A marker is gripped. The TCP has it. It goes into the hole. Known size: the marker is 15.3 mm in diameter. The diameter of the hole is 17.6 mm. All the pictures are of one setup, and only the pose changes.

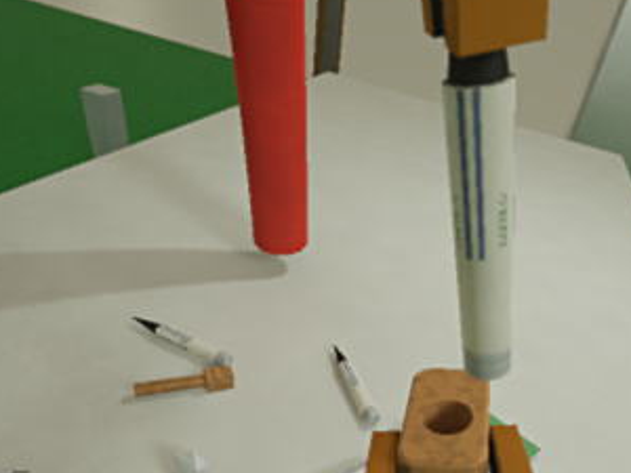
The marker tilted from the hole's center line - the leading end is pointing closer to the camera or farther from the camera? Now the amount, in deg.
5 degrees farther
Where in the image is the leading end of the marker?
(487, 366)
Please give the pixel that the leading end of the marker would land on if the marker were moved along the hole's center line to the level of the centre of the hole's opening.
(486, 408)

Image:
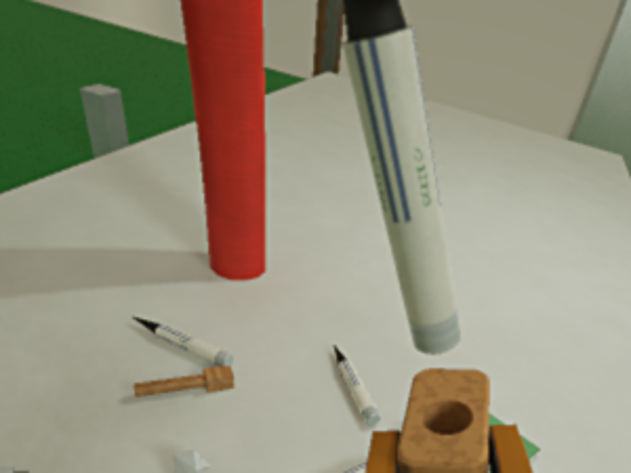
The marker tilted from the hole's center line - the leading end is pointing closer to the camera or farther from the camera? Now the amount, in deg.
1 degree farther
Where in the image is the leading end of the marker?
(437, 341)
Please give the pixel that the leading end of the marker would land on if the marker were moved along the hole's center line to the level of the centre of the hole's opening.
(441, 405)

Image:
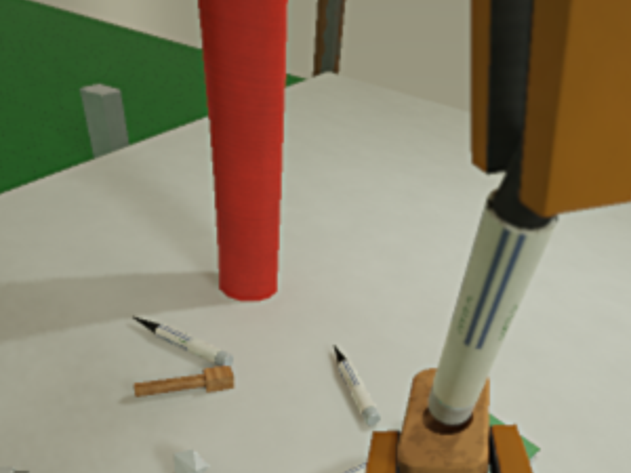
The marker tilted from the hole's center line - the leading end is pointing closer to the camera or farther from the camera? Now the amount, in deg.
18 degrees farther
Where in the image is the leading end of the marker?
(449, 405)
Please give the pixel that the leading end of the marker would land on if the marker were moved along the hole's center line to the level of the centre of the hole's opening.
(449, 411)

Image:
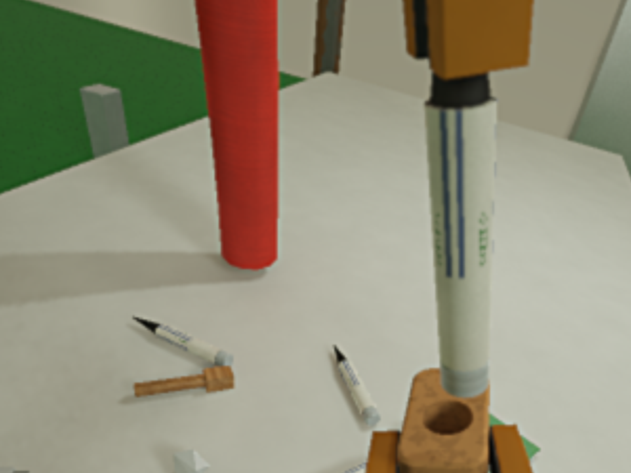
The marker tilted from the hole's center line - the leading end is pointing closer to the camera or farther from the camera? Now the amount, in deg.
3 degrees farther
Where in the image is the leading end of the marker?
(464, 383)
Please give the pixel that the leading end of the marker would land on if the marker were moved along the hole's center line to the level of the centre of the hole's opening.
(465, 416)

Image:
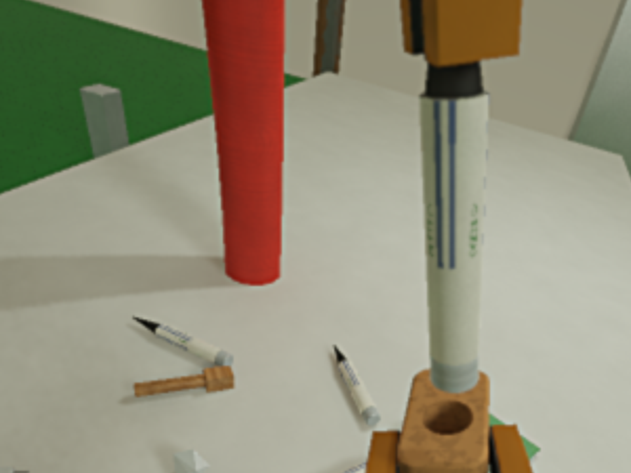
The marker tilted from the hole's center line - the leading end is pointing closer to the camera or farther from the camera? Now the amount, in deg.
0 degrees
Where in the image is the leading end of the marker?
(454, 380)
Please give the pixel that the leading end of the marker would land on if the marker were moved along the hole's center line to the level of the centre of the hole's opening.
(455, 413)

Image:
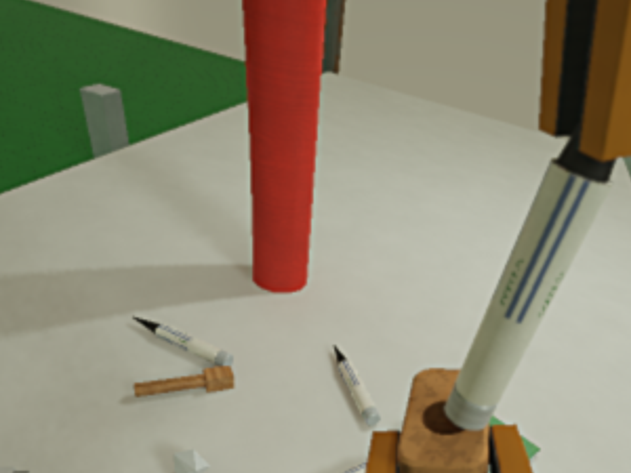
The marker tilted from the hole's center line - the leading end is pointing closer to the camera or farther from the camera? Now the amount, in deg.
0 degrees
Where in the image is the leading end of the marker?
(466, 415)
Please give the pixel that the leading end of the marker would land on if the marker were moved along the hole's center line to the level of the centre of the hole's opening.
(466, 420)

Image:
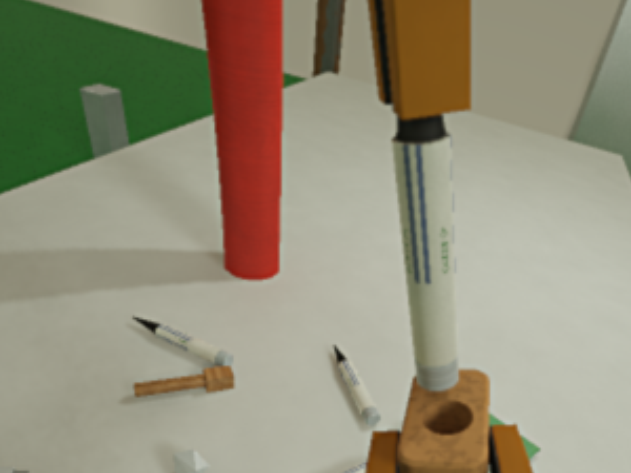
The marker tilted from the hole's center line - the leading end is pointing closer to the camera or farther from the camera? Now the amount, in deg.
1 degree farther
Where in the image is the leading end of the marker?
(437, 379)
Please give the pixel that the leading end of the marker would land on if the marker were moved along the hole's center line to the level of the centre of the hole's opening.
(437, 386)

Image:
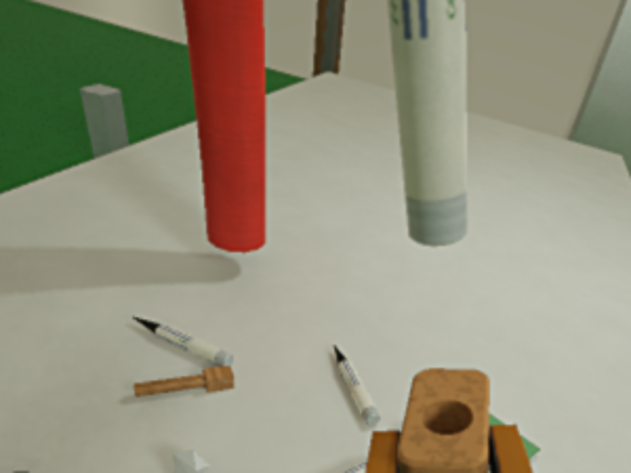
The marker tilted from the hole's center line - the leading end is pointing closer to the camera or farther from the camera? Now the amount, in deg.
0 degrees
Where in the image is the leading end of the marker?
(438, 235)
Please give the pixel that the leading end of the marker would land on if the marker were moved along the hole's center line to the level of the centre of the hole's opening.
(447, 416)
